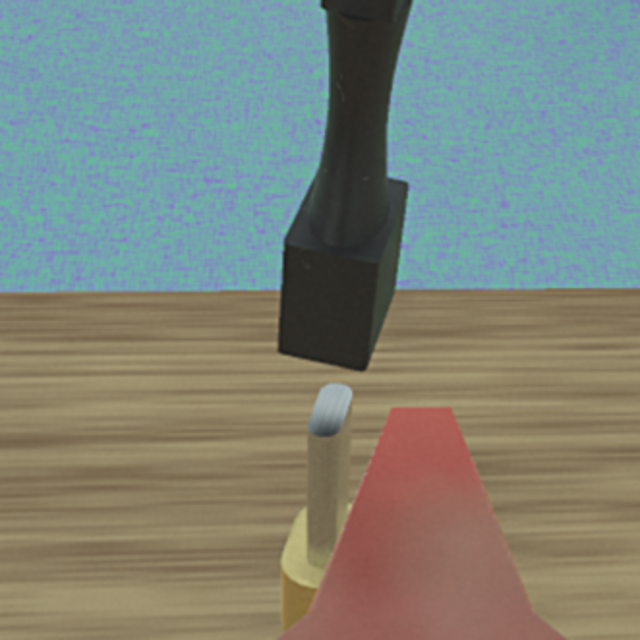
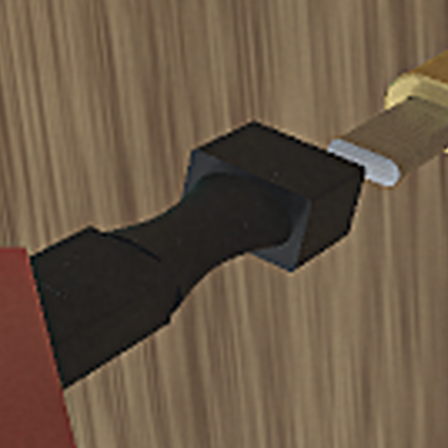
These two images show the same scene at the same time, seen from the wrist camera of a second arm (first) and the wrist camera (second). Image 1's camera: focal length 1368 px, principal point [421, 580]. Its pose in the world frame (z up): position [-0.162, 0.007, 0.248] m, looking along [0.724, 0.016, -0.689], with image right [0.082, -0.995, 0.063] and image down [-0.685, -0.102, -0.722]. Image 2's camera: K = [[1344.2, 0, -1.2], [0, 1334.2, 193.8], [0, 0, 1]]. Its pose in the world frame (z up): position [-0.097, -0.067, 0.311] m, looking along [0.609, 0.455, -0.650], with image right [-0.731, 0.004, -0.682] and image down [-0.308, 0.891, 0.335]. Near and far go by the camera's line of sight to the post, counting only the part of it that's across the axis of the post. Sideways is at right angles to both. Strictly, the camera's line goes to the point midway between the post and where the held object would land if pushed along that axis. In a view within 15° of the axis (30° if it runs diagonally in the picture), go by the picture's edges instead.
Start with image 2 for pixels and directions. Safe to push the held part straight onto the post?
No. Tilt the held part's rear end 4 degrees further from the camera, pivoting on its leading end. Shift the held part 3.2 mm toward the bottom of the picture and 2.7 mm nearer to the camera. Then guide it straight on.
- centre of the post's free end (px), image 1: [330, 409]
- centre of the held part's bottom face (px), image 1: [338, 321]
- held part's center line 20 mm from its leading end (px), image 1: [350, 191]
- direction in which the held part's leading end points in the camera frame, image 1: [-0.12, 0.68, 0.72]
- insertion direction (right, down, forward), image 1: [-0.06, 0.72, 0.69]
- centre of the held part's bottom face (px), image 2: [299, 177]
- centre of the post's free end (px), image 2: [362, 162]
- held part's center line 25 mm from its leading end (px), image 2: [212, 226]
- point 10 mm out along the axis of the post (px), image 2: [329, 183]
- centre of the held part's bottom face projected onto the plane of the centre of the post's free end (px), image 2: [339, 153]
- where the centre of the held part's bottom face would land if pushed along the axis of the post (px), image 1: [336, 392]

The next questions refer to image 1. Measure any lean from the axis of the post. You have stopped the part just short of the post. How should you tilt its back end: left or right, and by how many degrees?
Left, 3°

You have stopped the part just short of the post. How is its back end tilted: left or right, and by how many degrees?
Right, 3°
